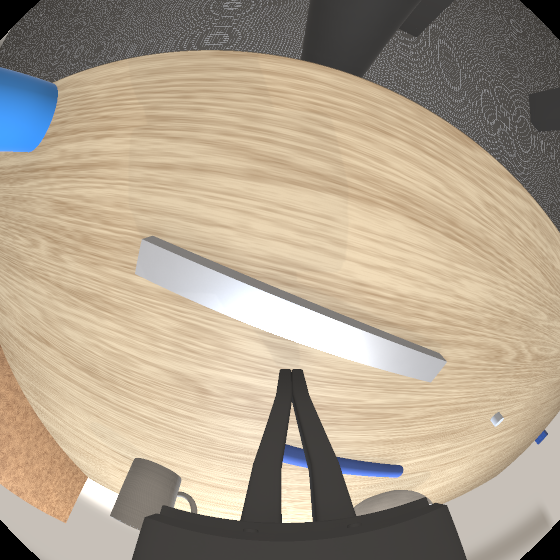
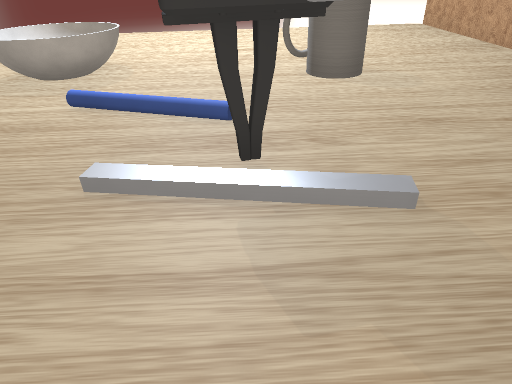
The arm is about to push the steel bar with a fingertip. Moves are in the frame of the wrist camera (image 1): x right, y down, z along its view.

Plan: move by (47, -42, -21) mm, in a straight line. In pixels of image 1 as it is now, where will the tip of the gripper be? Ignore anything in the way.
(373, 317)

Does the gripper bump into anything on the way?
Yes.

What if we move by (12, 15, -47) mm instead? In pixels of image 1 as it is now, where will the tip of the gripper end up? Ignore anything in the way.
(318, 432)

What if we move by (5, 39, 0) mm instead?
(296, 420)

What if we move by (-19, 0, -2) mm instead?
(263, 375)
